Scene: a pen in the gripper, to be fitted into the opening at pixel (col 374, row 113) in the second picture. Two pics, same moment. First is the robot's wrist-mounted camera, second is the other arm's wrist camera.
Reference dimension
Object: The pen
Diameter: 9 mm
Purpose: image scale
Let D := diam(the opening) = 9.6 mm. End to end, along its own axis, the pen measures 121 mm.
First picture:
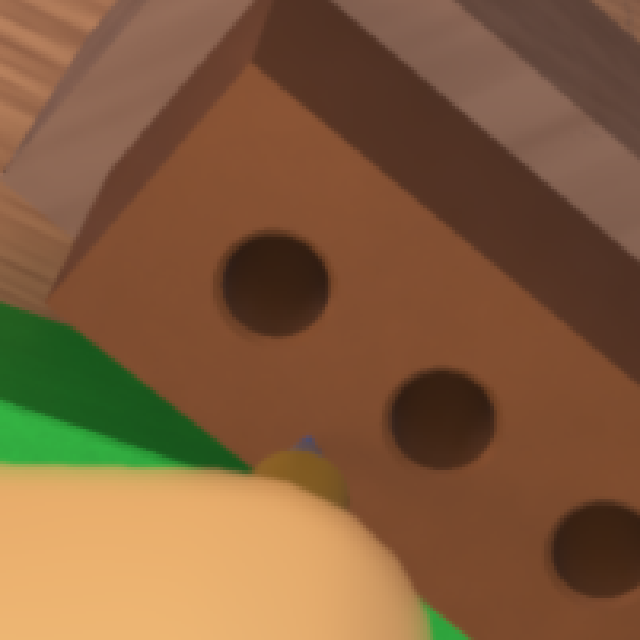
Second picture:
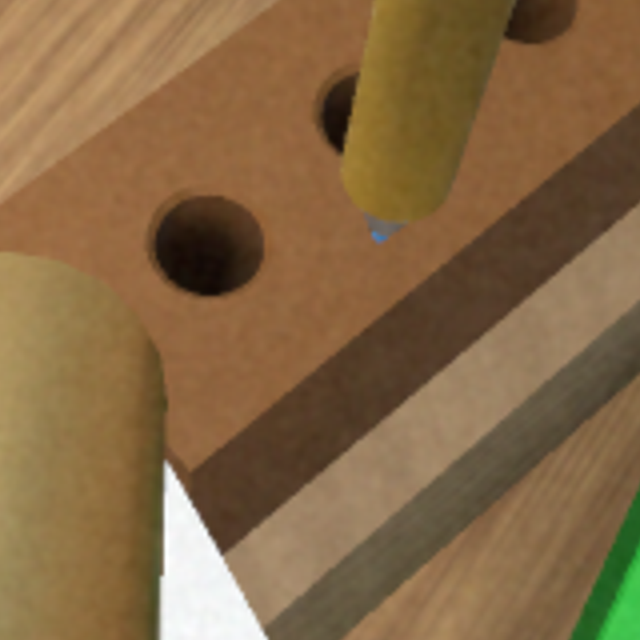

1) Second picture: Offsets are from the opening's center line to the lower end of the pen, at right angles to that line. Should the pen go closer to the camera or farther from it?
Farther
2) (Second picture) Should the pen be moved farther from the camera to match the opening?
Yes
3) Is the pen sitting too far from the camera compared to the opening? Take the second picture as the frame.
No
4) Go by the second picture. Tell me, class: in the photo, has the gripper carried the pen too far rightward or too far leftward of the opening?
It has carried it too far rightward.
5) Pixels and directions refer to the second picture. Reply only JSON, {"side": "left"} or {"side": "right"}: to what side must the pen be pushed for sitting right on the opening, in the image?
{"side": "left"}
